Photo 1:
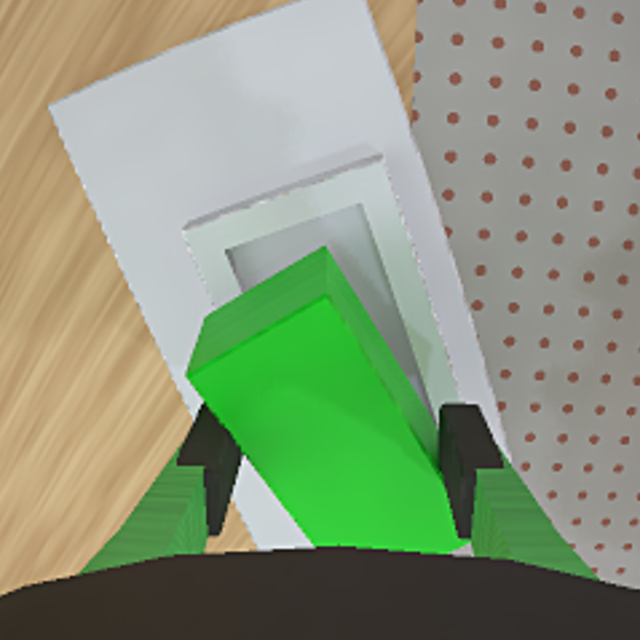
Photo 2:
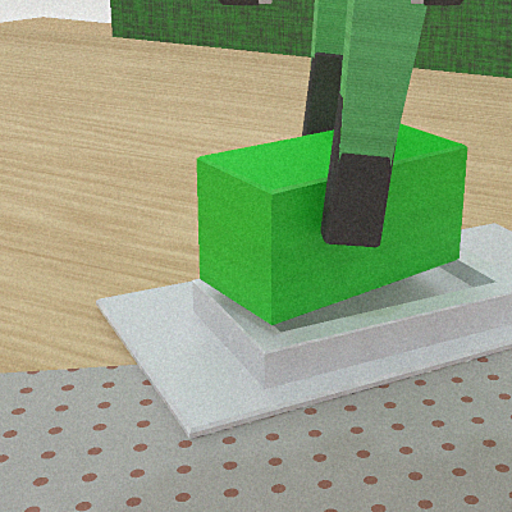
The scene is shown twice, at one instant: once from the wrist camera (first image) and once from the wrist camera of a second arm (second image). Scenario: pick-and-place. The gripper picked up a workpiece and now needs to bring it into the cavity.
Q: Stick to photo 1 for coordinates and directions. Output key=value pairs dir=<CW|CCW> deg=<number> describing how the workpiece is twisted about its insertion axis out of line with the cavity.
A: dir=CCW deg=11
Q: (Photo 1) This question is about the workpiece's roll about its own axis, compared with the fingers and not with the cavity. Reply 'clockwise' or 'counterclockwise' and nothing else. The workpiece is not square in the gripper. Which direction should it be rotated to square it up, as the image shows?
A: clockwise
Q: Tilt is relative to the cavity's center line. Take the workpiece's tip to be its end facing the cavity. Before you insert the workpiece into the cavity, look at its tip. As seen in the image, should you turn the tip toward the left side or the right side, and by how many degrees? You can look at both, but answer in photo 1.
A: The right side, 2 degrees
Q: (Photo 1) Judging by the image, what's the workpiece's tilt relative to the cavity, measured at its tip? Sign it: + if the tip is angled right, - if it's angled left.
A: -2°
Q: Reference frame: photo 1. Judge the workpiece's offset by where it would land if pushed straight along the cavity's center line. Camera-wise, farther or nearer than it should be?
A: Farther
